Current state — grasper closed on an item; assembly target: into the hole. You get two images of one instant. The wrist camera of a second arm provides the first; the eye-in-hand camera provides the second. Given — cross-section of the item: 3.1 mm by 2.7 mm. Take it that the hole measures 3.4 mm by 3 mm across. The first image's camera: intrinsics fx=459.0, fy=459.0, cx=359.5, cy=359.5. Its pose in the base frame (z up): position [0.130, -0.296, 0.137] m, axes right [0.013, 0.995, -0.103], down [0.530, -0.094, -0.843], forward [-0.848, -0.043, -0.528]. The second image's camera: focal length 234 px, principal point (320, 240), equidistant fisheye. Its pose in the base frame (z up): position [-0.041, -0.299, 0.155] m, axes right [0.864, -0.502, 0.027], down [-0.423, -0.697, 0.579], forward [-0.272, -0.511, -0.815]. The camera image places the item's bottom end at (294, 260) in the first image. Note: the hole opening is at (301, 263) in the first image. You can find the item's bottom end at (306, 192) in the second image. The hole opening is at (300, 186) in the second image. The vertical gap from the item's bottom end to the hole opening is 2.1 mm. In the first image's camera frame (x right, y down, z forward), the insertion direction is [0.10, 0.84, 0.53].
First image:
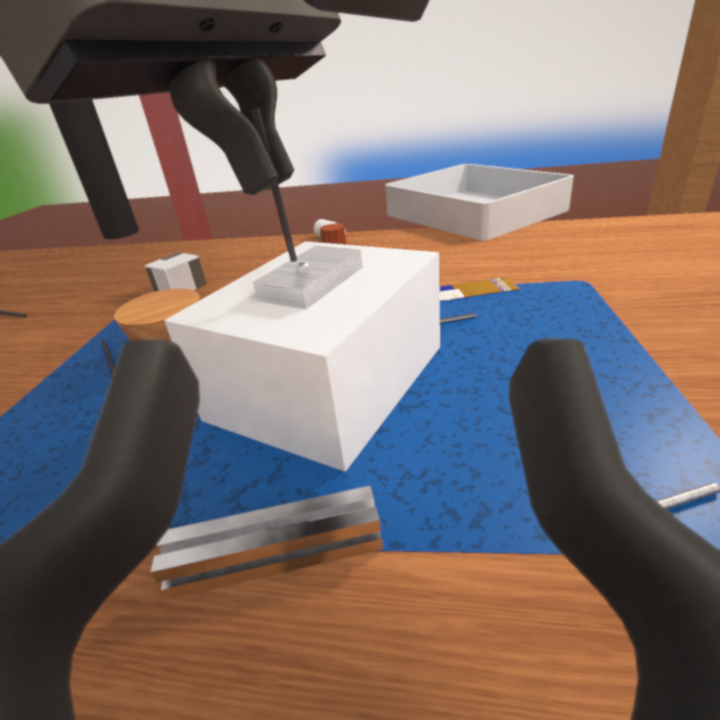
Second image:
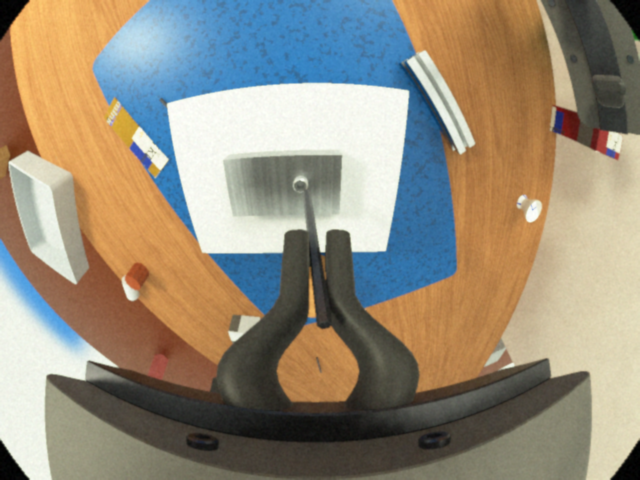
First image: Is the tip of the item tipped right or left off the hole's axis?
Right
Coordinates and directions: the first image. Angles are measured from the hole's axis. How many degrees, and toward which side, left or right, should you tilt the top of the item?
4 degrees, right
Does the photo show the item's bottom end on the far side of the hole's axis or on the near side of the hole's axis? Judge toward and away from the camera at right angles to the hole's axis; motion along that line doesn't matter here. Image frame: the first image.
Near side
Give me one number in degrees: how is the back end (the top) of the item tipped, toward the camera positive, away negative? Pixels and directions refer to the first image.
+3°
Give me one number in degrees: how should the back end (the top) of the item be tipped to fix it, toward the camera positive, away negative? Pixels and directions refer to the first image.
-3°
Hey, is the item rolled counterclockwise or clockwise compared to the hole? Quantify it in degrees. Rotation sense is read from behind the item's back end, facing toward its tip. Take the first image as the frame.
Can't tell exactly from this view: probably between 34 deg clockwise and 3 deg clockwise. I'd look again from closer, or from another side.
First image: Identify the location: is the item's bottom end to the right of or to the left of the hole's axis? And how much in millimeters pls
Left, 3.0 mm
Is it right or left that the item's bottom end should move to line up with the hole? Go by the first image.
Right
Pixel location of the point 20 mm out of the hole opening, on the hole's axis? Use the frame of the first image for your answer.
(293, 217)
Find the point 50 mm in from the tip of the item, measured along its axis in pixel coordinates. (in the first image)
(262, 136)
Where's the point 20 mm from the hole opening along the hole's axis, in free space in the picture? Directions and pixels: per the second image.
(297, 209)
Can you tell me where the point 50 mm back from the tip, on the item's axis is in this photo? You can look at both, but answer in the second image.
(319, 290)
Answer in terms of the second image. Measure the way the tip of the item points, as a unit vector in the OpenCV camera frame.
[-0.10, -0.59, 0.80]
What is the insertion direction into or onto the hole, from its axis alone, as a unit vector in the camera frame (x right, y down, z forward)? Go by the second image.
[-0.03, -0.58, 0.82]
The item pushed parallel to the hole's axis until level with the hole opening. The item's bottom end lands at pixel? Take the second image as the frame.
(306, 190)
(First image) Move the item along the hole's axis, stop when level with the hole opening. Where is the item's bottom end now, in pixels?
(294, 265)
